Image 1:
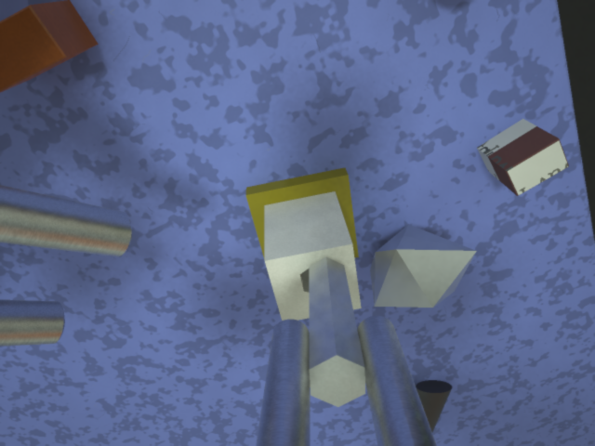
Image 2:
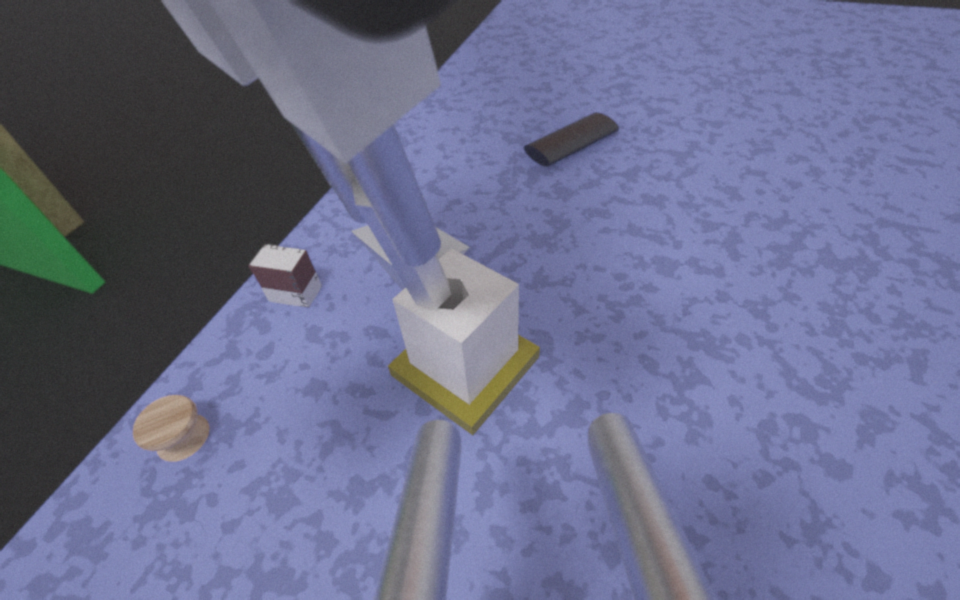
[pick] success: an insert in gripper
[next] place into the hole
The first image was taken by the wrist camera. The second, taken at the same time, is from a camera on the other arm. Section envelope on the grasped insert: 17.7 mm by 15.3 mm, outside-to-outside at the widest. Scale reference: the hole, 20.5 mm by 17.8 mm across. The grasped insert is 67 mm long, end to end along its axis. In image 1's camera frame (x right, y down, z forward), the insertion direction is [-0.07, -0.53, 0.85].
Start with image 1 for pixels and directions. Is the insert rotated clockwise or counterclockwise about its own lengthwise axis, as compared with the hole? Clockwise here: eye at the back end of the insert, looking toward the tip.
Clockwise

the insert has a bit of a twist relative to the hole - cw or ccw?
cw

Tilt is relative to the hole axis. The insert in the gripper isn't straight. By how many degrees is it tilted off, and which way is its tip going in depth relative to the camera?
14°, tip away from the camera

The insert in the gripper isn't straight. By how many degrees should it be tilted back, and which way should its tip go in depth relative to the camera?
14°, tip toward the camera

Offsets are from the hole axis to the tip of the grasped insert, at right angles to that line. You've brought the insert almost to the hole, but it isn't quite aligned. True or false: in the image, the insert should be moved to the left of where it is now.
True

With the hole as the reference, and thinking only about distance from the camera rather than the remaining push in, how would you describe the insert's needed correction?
Further from the camera

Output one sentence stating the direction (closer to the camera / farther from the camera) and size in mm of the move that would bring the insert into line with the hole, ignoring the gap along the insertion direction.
Move it 5.0 mm farther from the camera.

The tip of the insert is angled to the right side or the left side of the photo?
It is angled to the right side.

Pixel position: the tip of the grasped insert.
(326, 275)

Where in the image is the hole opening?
(321, 279)

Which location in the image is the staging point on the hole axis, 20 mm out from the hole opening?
(327, 311)

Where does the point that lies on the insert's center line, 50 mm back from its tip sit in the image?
(333, 344)

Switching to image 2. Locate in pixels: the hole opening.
(445, 293)

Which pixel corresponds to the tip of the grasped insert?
(431, 291)

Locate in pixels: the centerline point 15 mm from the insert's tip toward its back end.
(422, 273)

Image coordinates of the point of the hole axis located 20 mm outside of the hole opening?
(440, 259)

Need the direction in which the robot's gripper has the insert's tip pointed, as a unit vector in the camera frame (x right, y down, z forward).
[0.16, 0.46, 0.88]

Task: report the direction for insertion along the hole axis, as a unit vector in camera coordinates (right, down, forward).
[0.05, 0.65, 0.75]

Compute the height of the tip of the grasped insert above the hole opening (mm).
3.8 mm

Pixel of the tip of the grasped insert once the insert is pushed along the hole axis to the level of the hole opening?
(432, 297)

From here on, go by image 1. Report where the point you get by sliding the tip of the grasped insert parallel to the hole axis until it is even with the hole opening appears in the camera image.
(325, 269)

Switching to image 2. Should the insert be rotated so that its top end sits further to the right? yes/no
yes
